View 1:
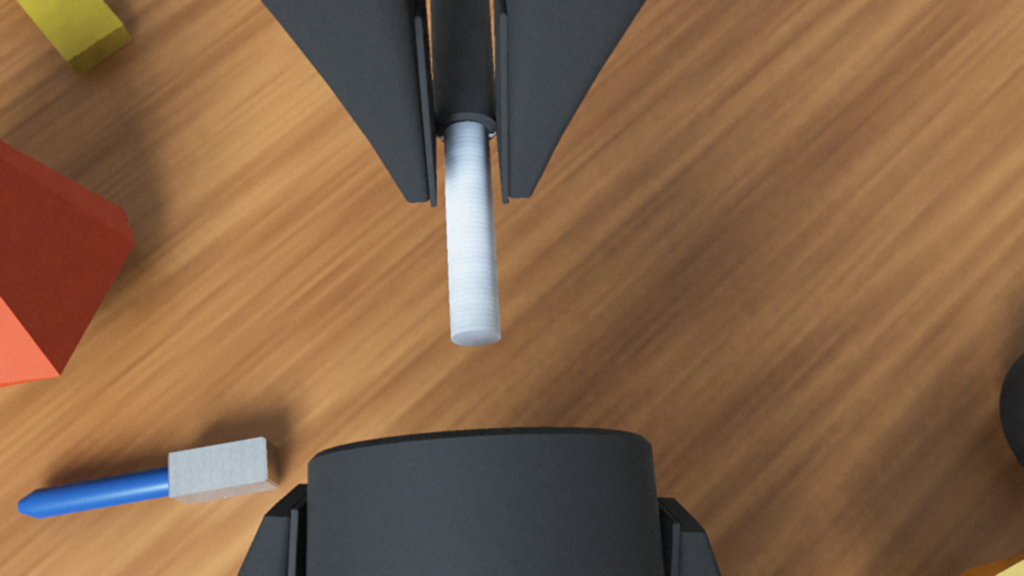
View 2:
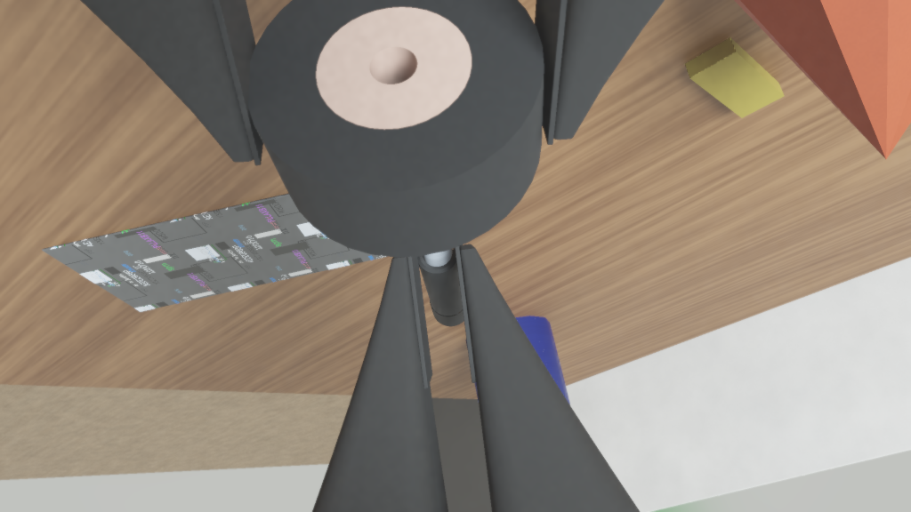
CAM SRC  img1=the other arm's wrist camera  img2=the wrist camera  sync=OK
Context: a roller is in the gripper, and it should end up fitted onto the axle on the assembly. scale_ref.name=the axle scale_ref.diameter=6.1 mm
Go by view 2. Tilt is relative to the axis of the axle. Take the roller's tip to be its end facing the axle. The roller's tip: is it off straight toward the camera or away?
Toward, by 5°.
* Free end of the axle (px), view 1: (476, 338)
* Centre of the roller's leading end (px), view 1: (480, 450)
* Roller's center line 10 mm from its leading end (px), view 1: (485, 540)
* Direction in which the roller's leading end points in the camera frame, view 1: [-0.06, -0.96, 0.29]
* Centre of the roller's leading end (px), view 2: (411, 144)
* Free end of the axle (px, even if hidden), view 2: (420, 186)
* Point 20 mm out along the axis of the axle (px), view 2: (405, 121)
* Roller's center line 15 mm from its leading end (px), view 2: (396, 78)
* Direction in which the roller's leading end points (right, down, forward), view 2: [0.08, 0.46, 0.88]
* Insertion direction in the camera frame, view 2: [0.07, 0.38, 0.92]
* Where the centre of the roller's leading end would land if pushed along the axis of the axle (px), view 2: (421, 186)
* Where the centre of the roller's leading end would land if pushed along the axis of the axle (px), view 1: (475, 338)
